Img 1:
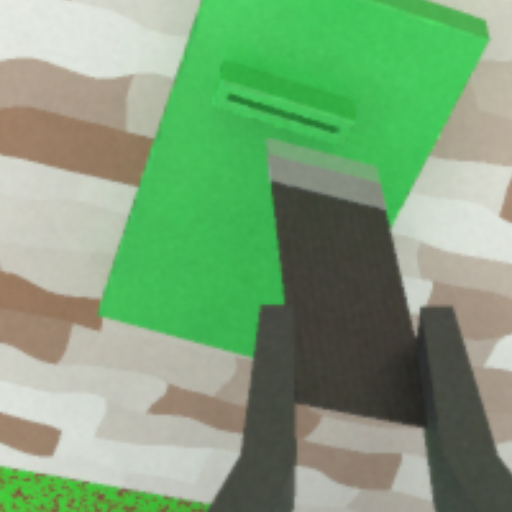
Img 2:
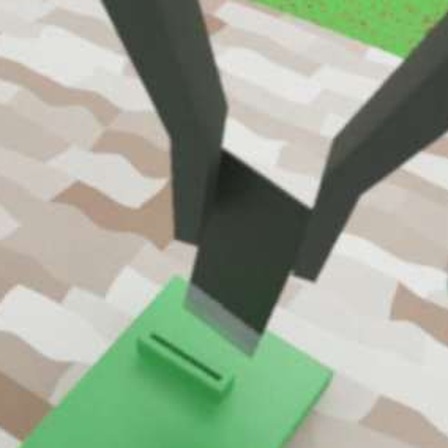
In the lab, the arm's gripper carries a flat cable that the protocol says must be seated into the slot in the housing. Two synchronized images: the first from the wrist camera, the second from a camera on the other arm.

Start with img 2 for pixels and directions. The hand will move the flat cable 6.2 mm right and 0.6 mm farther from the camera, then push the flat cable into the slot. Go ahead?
Not yet. That move goes the wrong way. Tilt the flat cable's tail end 6° left and 4° farther from the camera, pivoting on its tip. Twist it 2° counterclockwise, as seen from its tail end. Move the flat cable 6.2 mm left and 0.6 mm farther from the camera. Then slide it straight in.
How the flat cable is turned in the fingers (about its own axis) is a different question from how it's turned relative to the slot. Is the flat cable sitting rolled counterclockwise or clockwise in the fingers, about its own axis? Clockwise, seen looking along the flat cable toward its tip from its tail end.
Clockwise
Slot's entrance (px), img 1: [283, 115]
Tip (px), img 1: [321, 154]
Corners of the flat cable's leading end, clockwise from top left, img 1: [267, 137], [376, 166], [374, 170], [265, 141]
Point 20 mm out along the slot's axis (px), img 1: [277, 191]
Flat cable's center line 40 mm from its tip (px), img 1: [356, 353]
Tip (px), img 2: [217, 331]
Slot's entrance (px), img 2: [185, 356]
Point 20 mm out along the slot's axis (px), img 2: [187, 303]
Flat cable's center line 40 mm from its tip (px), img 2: [257, 217]
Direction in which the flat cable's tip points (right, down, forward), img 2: [-0.12, 0.47, 0.87]
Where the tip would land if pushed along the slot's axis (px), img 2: [214, 360]
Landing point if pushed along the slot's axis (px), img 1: [322, 111]
